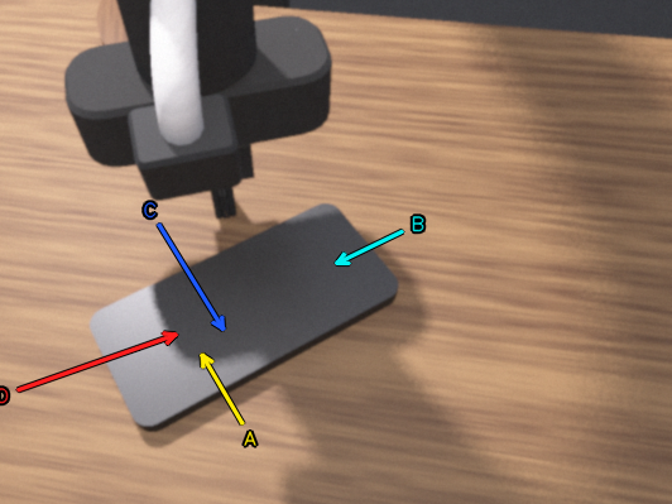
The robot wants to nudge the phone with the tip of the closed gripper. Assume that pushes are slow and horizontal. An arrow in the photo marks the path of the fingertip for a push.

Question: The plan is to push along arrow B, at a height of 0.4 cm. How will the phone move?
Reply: It slides along with almost no turn.
